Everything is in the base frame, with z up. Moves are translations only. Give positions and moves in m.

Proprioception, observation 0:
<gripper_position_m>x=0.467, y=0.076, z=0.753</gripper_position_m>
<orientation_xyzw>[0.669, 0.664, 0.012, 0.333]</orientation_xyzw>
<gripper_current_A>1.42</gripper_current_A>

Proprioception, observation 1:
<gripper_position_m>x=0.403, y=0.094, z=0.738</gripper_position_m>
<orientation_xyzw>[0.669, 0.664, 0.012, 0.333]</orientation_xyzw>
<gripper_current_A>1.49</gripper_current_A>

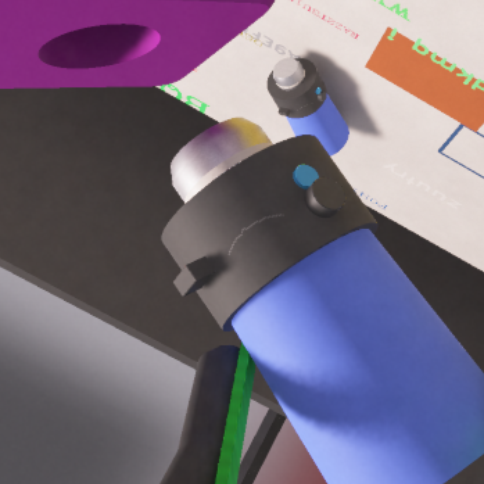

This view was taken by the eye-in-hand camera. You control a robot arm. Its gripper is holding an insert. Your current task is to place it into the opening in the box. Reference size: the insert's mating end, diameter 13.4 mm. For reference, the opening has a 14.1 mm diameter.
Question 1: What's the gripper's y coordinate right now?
0.094 m
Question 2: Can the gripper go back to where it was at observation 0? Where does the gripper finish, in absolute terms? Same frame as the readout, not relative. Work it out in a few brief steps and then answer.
Now at x=0.403, y=0.094, z=0.738
Move by x=0.064, y=-0.018, z=0.015
x: 0.403 + 0.064 = 0.467
y: 0.094 - 0.018 = 0.076
z: 0.738 + 0.015 = 0.753
Answer: x=0.467, y=0.076, z=0.753
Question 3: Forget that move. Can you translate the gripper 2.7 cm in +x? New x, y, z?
x=0.430, y=0.094, z=0.738
